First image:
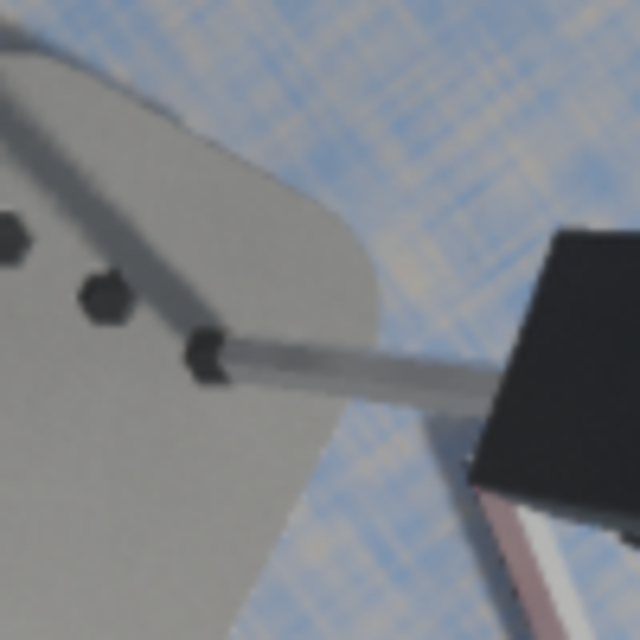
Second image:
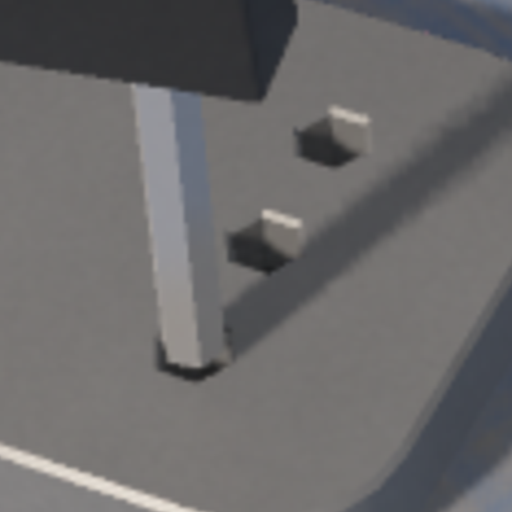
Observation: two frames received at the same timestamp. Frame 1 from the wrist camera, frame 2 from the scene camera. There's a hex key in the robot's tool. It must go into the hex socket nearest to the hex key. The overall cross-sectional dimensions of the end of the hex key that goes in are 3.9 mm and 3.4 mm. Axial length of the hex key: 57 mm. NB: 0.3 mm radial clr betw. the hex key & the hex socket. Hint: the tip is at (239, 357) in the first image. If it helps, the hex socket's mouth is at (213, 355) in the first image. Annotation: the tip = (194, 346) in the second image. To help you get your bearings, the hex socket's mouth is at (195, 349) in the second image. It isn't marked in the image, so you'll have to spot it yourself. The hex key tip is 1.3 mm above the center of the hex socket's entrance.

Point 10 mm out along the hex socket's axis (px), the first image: (325, 370)
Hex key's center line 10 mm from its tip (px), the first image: (354, 372)
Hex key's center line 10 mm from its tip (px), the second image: (181, 226)
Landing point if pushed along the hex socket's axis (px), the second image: (196, 361)
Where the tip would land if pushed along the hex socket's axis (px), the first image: (225, 355)
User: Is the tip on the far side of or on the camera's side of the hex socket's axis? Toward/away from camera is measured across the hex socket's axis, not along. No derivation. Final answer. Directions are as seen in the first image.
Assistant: Far side
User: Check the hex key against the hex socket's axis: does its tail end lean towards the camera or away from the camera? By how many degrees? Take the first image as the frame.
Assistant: 0°
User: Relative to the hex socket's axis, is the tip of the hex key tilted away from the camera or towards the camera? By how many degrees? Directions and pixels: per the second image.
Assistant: 0°
